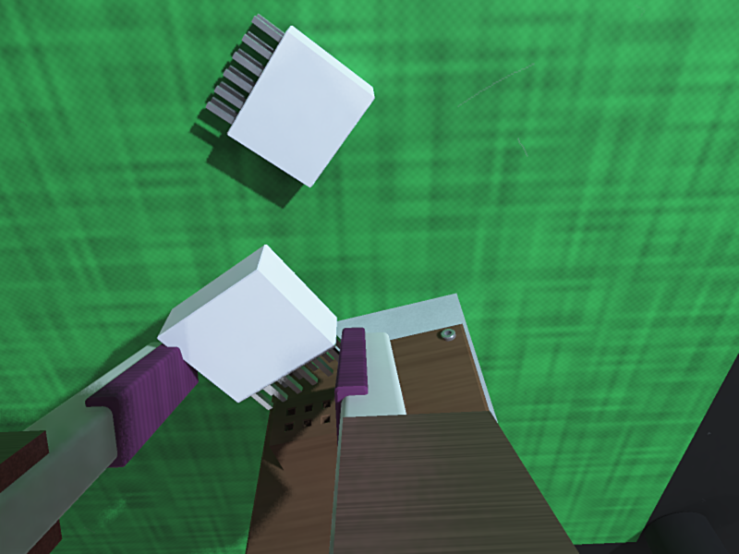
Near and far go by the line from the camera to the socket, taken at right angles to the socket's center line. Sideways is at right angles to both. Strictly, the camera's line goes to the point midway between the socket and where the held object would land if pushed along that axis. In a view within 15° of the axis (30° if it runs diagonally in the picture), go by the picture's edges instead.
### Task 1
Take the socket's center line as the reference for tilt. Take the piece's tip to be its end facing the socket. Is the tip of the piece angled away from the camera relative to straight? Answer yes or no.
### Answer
no
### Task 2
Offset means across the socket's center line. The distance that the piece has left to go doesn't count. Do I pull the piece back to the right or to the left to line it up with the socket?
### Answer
right
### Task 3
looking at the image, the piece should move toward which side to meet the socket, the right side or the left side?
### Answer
the right side
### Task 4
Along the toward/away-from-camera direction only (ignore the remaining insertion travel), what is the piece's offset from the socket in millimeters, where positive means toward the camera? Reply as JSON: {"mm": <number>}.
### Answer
{"mm": -5.1}
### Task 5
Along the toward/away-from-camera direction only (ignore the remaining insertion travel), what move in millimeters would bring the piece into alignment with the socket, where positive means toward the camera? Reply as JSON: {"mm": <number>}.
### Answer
{"mm": 5.1}
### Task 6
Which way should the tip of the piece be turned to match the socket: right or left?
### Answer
Left
